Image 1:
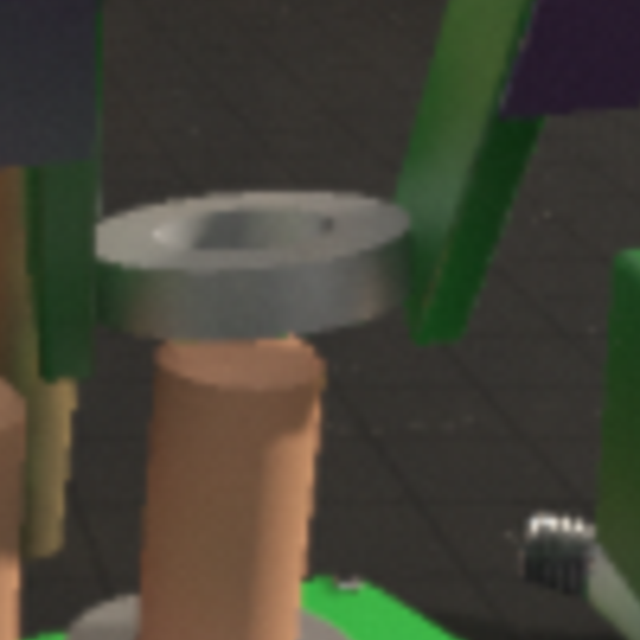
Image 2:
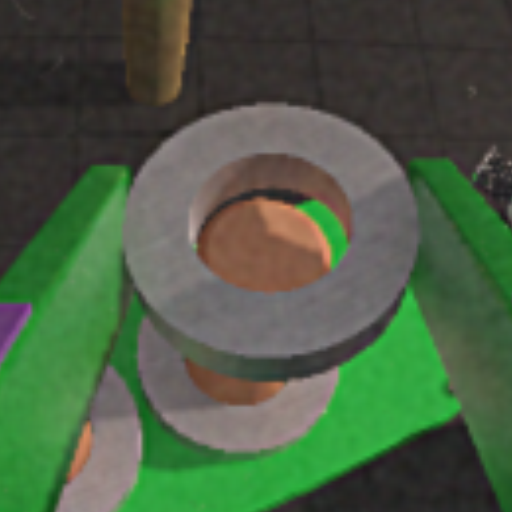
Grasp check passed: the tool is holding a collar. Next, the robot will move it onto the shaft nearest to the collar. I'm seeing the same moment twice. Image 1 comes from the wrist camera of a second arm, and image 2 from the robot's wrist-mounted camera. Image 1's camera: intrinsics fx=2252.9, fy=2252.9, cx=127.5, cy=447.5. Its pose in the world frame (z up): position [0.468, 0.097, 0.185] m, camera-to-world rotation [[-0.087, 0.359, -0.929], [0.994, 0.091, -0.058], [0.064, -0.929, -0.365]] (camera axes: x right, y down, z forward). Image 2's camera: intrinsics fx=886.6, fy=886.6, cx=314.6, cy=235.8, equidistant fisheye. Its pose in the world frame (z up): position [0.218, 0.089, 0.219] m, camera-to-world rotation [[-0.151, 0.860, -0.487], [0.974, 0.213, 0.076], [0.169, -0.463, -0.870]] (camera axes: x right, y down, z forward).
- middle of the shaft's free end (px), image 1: (241, 347)
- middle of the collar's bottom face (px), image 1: (249, 296)
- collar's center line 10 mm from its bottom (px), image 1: (245, 231)
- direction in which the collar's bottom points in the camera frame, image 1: [0.08, 0.95, 0.32]
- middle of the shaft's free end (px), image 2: (265, 254)
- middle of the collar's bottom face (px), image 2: (271, 251)
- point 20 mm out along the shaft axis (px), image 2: (280, 199)
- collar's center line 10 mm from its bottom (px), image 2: (270, 220)
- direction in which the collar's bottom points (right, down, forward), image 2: [-0.03, 0.52, 0.85]
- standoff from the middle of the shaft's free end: 9.4 mm
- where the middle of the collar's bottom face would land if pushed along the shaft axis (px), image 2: (264, 275)
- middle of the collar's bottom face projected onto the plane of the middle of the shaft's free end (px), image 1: (244, 356)

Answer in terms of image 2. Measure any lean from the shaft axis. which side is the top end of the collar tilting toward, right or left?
left

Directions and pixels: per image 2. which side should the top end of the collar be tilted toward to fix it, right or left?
right

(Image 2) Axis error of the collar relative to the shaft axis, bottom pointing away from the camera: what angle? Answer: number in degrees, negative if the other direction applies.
-2

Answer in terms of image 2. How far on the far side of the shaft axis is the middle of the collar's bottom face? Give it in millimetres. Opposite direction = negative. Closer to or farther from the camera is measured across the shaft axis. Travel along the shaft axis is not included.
-4.2

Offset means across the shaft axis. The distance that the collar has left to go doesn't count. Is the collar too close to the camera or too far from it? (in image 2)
Too close
